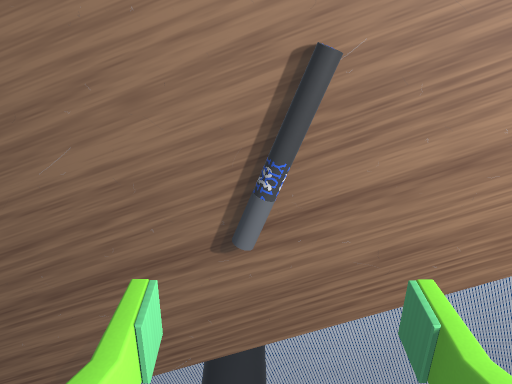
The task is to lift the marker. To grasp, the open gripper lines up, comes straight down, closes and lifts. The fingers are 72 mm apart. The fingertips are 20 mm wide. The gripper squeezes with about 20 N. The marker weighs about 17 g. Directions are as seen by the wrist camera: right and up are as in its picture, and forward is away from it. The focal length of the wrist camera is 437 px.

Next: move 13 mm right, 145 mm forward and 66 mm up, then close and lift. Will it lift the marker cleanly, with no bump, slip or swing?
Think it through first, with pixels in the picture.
Open fingertips: (230, 141) and (345, 142)
Their height above the table: 6 mm
Way in: clear.
The fingers overlap it by 10 mm from their tips.
Width at the pads: 24 mm
Once gripped, the pads press on it head-on.
Weight: about 17 g
Center of mass: (282, 155), 9 mm horizontally from the middle of where it's gripped
The pads can hold that.
Answer: Yes

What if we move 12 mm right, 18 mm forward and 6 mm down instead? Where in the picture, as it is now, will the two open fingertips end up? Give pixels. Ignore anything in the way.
(206, 310) and (418, 310)

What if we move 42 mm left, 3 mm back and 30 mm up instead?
(13, 207) and (262, 208)

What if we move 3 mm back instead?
(158, 309) and (405, 309)

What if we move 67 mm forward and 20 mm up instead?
(192, 223) and (352, 224)

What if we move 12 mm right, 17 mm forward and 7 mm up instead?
(207, 272) and (422, 272)

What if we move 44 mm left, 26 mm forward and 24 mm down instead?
(51, 355) and (254, 355)

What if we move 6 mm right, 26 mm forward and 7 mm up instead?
(192, 268) and (394, 269)
